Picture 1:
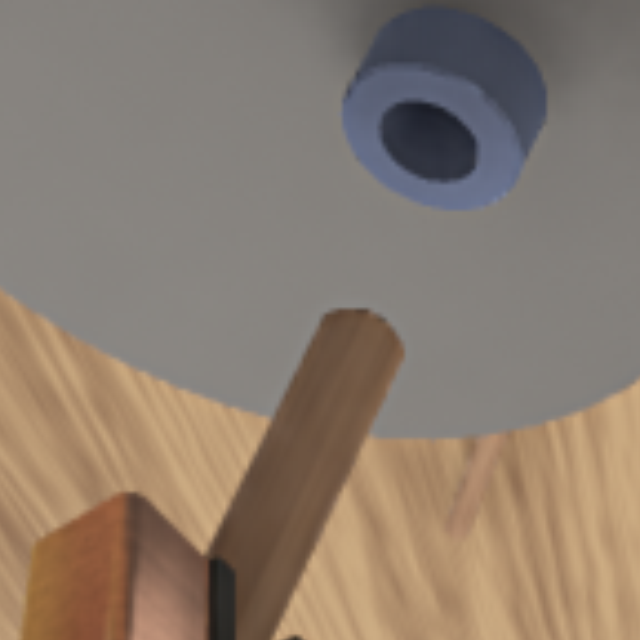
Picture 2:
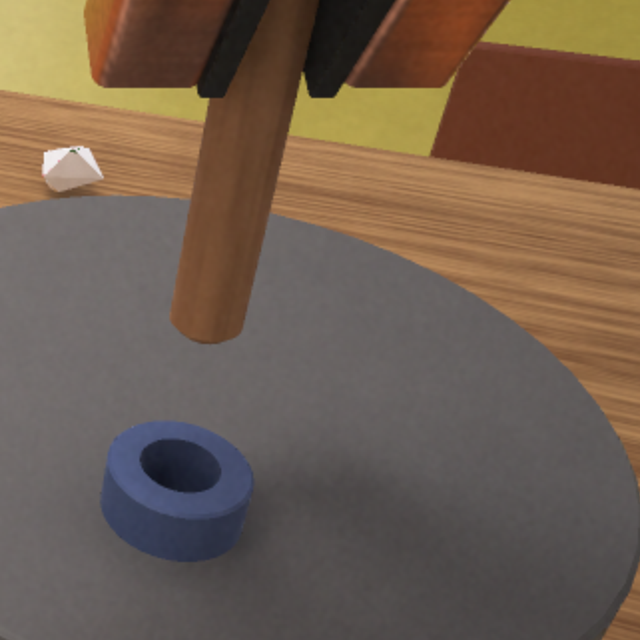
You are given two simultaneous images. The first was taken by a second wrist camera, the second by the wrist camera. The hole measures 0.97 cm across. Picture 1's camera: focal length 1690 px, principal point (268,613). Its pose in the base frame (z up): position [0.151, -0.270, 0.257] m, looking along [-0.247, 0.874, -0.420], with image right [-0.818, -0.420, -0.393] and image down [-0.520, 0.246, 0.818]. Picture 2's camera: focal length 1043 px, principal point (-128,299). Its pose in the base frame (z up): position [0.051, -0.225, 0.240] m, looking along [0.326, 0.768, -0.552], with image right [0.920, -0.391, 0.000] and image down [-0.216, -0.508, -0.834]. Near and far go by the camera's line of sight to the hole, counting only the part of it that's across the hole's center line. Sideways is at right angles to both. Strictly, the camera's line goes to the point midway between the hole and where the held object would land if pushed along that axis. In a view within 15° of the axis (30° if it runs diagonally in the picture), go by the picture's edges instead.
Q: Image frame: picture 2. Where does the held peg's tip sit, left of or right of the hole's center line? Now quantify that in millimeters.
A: left, 0.6 mm
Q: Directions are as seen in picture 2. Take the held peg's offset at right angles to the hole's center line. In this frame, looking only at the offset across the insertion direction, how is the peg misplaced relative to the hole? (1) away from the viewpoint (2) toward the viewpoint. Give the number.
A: 2
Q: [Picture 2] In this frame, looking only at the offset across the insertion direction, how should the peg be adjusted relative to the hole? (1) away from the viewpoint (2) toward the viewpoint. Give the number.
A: 1
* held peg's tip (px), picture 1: (367,328)
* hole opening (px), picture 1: (428,142)
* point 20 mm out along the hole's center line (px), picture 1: (346,306)
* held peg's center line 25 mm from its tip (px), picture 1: (252,567)
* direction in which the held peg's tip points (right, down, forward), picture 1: [0.39, -0.82, 0.42]
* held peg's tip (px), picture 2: (203,330)
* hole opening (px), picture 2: (180,464)
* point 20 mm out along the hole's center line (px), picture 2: (209,331)
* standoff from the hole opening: 21.6 mm
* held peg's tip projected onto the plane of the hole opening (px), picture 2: (172,477)
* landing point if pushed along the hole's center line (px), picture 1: (455,149)
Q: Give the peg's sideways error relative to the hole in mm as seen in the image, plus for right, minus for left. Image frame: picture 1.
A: +2.5 mm
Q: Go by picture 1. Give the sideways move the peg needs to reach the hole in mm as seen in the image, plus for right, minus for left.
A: -2.5 mm
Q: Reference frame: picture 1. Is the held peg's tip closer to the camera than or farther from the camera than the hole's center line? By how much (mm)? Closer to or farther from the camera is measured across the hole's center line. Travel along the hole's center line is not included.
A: closer, 0.9 mm
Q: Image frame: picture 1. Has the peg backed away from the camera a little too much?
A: No
